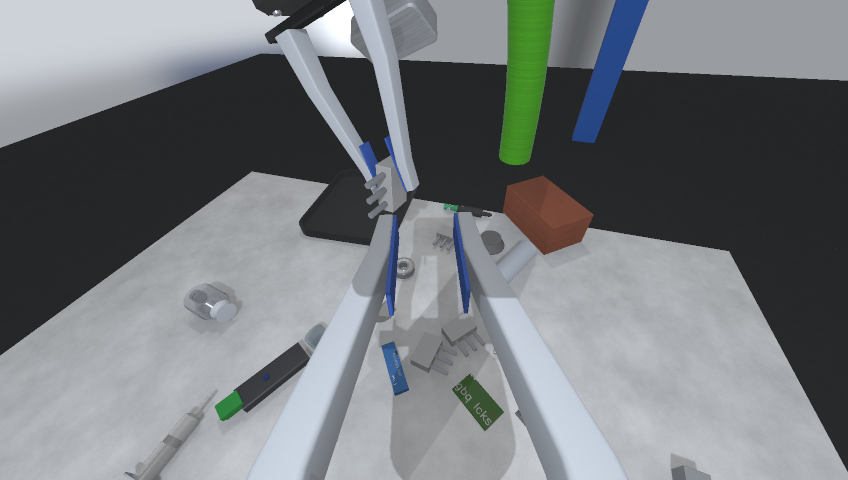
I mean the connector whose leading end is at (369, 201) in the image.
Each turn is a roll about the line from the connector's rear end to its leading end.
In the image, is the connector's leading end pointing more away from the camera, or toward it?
toward
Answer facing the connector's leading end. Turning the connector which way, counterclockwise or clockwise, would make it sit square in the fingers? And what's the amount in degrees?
counterclockwise, 22.3 degrees
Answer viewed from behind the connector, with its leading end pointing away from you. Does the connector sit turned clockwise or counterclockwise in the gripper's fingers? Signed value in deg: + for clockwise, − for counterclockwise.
-22.3
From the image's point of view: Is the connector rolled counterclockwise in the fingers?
no
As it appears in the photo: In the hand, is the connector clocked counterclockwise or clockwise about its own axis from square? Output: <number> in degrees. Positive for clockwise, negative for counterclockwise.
22.3
